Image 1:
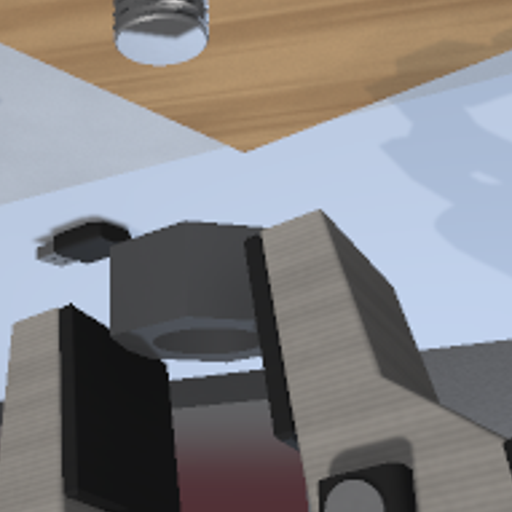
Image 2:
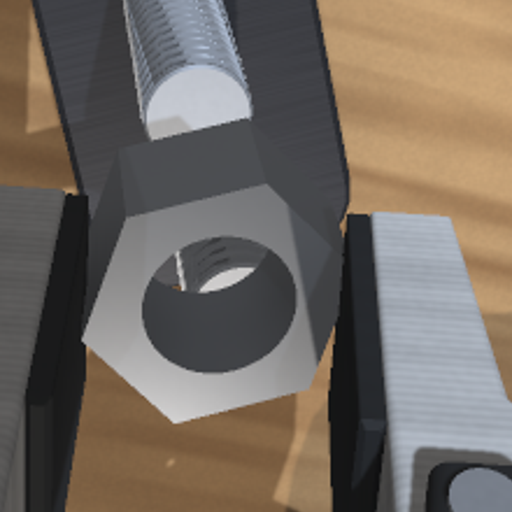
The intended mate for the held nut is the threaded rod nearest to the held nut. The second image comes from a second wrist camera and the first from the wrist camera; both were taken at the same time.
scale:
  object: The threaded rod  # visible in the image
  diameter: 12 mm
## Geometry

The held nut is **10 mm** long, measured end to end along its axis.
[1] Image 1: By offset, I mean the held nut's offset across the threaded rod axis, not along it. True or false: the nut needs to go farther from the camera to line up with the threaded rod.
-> False
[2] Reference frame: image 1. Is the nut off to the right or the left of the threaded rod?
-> It's off to the right.
